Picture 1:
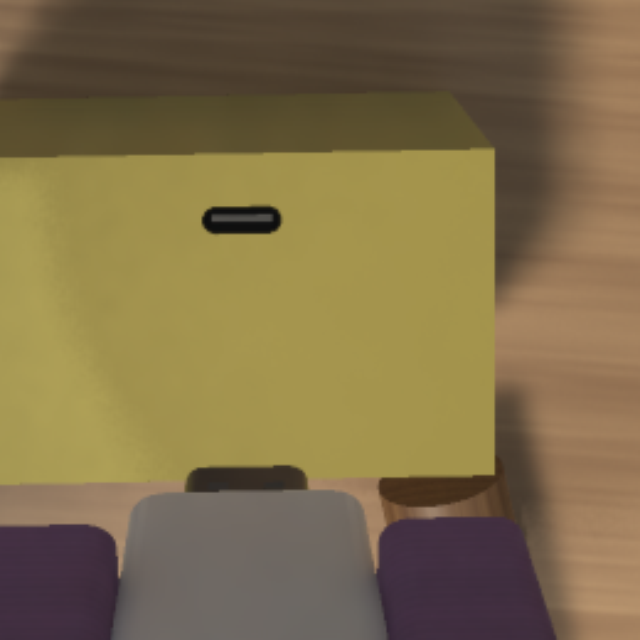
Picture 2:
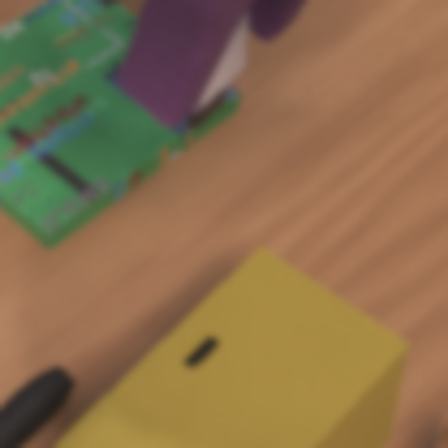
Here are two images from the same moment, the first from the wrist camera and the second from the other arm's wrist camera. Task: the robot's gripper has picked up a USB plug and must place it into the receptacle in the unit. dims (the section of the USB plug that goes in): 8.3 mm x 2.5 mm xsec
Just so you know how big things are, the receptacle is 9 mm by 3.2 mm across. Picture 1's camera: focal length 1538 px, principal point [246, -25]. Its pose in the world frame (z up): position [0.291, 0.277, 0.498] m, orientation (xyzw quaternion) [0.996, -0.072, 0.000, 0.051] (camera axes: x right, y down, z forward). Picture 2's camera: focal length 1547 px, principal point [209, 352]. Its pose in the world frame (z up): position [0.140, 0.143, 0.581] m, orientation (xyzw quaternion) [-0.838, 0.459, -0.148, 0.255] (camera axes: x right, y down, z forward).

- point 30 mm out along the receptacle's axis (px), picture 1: [243, 304]
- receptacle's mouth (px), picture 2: [201, 352]
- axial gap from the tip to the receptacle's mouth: 68.0 mm
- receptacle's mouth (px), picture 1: [241, 220]
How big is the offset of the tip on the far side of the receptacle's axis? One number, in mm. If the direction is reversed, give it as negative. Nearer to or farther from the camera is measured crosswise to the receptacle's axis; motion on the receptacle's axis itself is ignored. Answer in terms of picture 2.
-0.1
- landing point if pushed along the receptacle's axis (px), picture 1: [241, 221]
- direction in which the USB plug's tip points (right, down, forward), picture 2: [-0.01, 0.56, 0.83]
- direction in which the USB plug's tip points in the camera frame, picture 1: [-0.01, -0.10, 0.99]
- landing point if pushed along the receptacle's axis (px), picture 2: [202, 352]
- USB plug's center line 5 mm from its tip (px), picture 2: [206, 92]
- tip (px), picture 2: [206, 113]
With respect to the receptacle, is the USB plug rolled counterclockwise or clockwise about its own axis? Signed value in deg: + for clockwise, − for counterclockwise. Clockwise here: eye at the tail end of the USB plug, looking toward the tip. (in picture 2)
0
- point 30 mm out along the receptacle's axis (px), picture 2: [202, 258]
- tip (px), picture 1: [246, 482]
